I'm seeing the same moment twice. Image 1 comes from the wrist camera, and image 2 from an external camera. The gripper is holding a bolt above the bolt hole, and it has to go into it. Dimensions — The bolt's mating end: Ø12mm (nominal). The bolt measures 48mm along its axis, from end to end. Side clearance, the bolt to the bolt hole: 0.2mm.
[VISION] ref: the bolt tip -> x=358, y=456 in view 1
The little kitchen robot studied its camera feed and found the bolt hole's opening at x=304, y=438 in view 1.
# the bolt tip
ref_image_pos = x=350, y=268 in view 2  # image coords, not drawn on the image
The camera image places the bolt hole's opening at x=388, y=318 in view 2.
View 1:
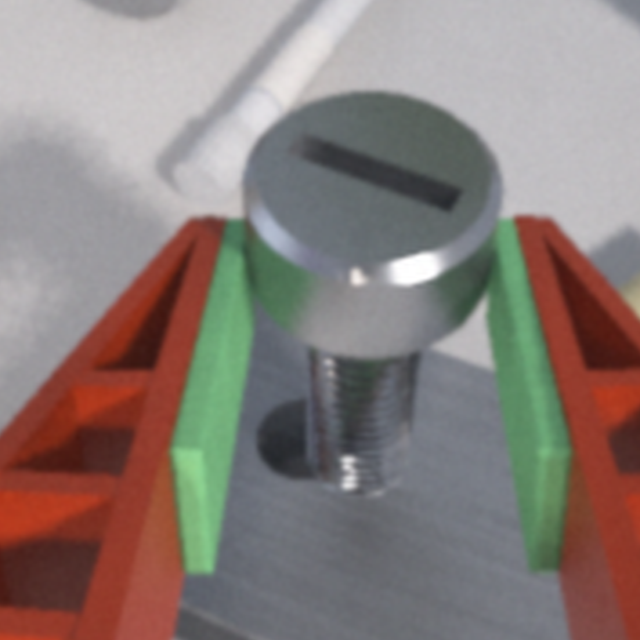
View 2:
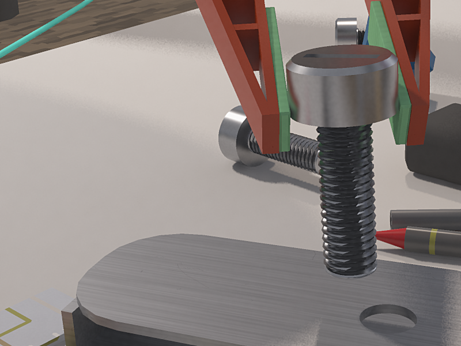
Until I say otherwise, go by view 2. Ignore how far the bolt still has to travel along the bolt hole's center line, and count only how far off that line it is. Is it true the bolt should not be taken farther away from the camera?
Yes
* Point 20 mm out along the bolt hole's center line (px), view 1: x=297, y=344
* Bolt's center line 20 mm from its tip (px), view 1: x=363, y=359
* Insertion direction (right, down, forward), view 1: [-0.01, 0.74, 0.67]
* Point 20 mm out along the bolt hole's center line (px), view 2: x=389, y=235
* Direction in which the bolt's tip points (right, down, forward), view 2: [0.09, 0.93, 0.35]
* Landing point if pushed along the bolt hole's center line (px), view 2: x=350, y=302
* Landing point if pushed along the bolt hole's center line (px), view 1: x=359, y=492
